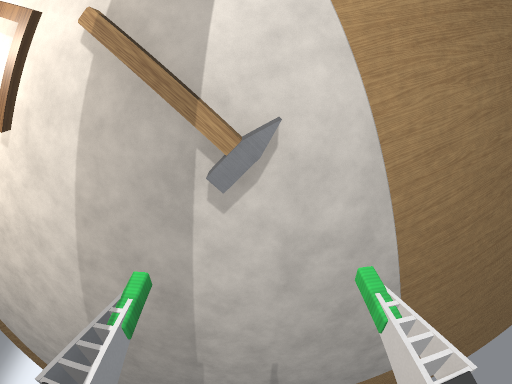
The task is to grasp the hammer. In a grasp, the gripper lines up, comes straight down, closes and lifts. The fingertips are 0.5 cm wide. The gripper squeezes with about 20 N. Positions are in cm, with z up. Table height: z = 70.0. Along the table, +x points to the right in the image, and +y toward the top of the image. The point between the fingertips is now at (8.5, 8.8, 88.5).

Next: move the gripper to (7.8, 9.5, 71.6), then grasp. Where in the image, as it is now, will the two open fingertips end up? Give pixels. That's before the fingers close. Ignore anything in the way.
(201, 153) and (286, 151)

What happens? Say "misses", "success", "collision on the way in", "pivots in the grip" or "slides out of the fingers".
success

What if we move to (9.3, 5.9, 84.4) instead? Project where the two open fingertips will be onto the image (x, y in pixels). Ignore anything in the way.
(195, 270) and (336, 265)

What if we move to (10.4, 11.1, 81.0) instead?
(213, 167) and (346, 165)
